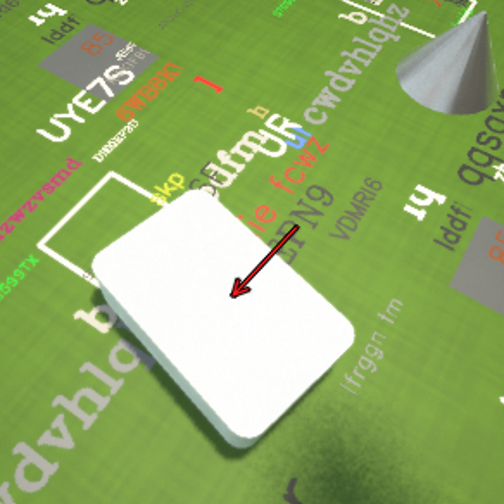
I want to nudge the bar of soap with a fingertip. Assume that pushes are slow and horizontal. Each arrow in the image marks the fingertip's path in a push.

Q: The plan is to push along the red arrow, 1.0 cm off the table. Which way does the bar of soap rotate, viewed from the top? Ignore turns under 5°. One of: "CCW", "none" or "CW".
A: none
